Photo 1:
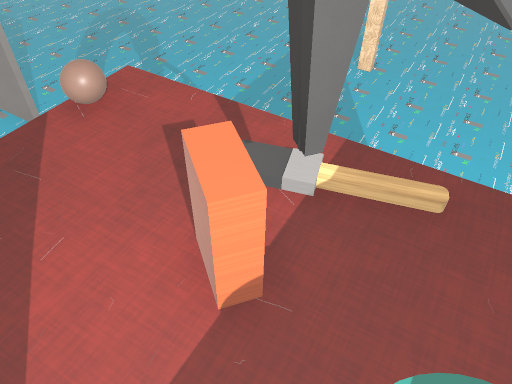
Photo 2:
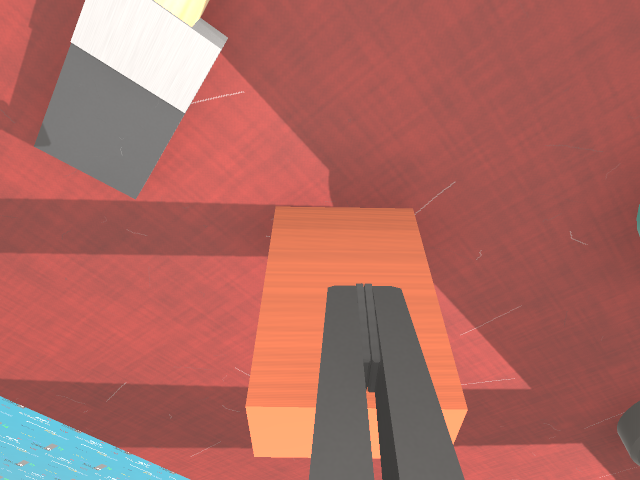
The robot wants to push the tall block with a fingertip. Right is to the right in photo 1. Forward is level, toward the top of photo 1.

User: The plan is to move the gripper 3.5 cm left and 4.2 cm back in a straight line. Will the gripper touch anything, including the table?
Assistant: Yes.
